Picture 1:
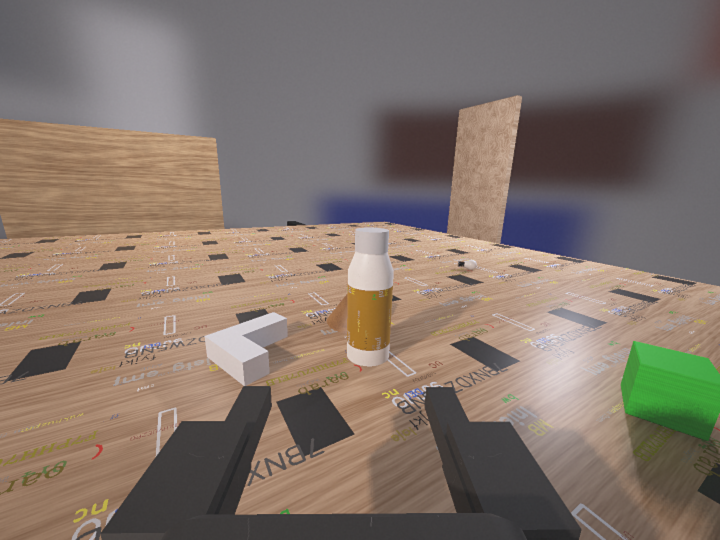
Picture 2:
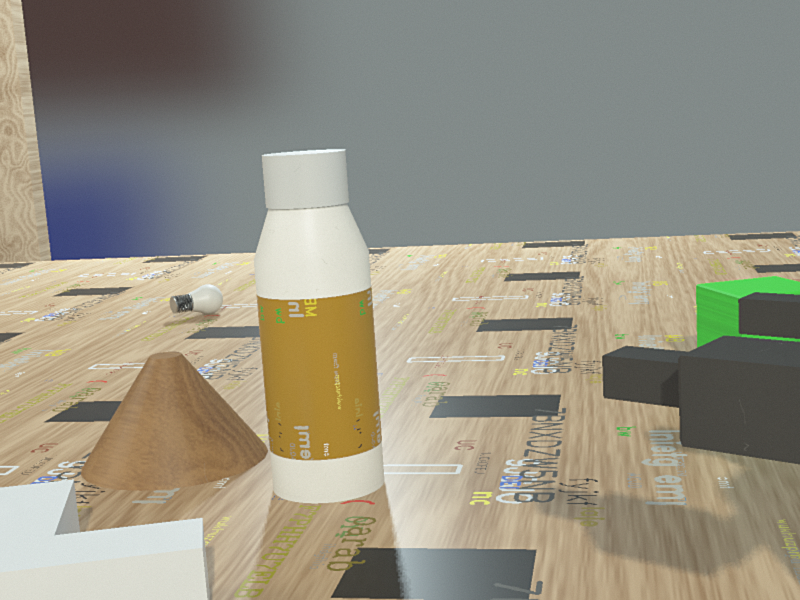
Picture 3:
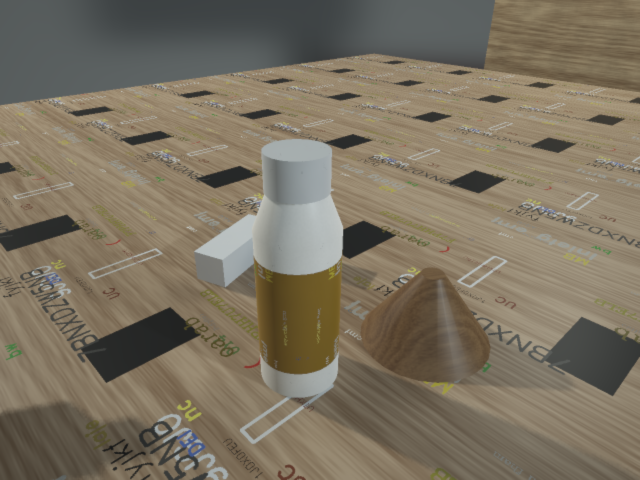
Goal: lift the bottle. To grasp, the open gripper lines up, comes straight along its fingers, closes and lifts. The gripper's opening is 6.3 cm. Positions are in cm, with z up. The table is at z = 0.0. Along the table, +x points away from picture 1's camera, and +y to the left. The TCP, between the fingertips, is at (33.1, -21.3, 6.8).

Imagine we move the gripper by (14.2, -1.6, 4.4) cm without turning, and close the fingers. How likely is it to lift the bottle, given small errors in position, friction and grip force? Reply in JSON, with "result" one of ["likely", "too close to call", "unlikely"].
{"result": "too close to call"}
